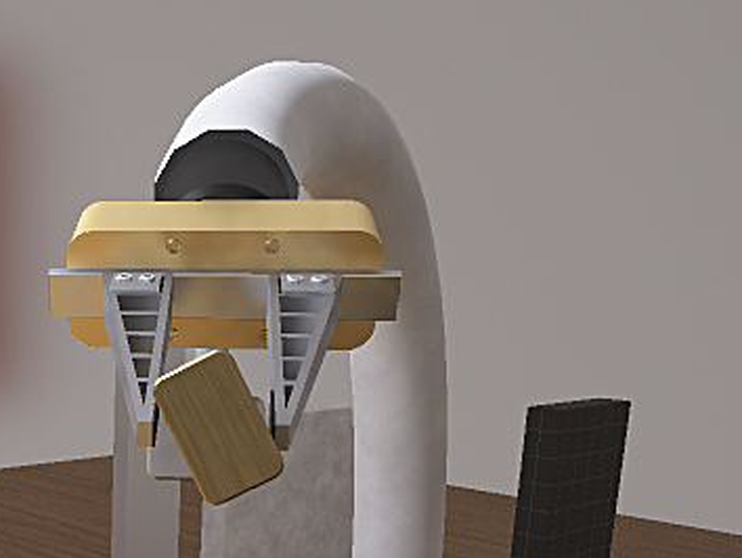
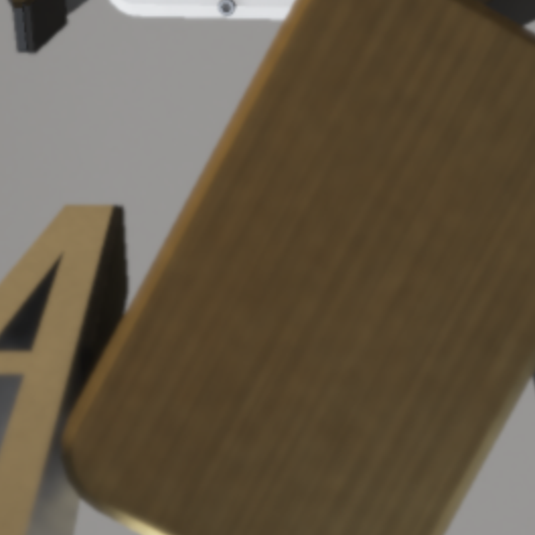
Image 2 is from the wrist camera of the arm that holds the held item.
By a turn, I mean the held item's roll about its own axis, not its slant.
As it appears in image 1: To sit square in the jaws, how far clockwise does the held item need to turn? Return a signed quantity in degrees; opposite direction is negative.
29
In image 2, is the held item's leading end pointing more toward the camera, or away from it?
away
